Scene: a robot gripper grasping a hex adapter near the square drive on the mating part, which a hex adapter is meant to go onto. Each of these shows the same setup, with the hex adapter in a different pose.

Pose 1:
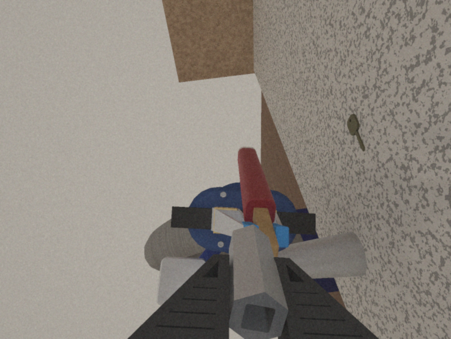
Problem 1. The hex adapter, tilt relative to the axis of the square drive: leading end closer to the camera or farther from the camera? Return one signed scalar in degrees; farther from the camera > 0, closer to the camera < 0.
2.9

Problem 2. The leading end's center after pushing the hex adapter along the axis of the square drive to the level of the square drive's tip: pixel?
[248, 242]

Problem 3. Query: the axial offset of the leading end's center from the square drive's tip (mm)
0.5

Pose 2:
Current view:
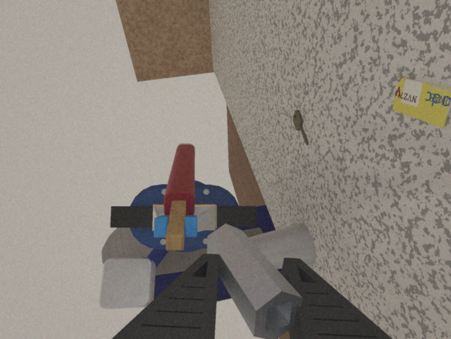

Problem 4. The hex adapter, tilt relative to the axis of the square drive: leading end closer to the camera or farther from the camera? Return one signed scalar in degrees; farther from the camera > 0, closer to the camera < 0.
-0.1

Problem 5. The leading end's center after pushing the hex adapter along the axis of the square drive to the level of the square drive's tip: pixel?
[222, 233]

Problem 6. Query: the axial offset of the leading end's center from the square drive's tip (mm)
5.6

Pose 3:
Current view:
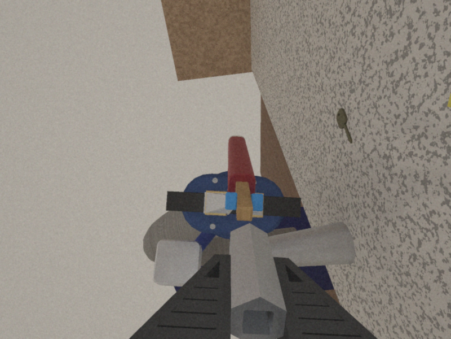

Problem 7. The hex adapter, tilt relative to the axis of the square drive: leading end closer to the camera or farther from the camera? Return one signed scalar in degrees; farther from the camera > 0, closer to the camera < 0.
0.0

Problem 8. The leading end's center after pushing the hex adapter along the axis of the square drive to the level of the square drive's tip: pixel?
[244, 214]

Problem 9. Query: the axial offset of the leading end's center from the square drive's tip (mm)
19.9
